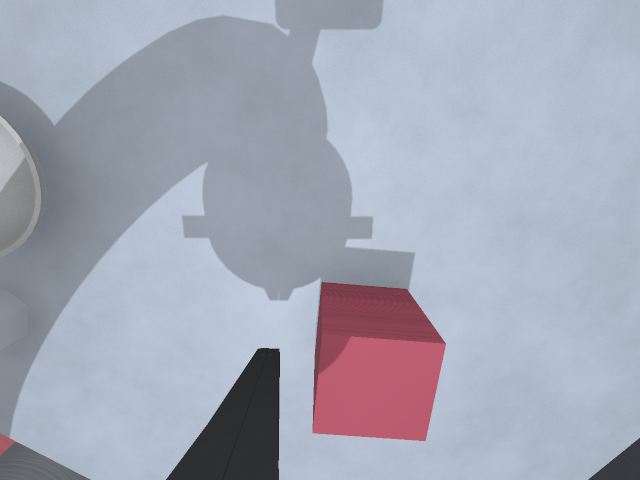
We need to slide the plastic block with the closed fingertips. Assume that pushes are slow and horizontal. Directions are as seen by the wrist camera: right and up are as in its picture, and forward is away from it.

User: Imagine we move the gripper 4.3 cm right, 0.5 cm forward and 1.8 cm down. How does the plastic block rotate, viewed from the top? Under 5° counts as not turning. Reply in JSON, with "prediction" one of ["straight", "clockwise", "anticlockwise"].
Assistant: {"prediction": "anticlockwise"}

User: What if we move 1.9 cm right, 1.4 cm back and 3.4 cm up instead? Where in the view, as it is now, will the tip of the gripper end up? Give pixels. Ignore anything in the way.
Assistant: (301, 296)

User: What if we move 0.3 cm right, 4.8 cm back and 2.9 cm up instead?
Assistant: (256, 324)

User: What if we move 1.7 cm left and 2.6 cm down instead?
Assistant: (239, 399)

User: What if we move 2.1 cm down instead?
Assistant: (269, 389)

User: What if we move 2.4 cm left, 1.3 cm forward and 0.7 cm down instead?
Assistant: (232, 355)

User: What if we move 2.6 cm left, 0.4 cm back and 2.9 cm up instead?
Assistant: (220, 300)

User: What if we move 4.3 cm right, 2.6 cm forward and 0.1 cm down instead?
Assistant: (342, 338)
